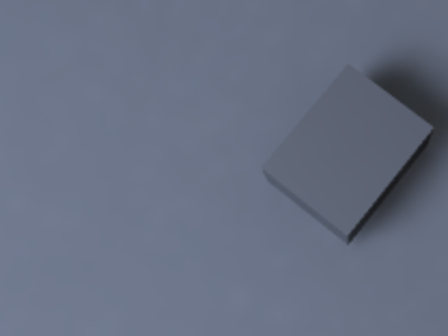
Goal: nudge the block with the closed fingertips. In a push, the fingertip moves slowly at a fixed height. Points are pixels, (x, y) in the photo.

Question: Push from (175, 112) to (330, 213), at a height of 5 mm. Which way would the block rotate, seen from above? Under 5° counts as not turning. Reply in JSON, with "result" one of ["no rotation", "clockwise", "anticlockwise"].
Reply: {"result": "anticlockwise"}
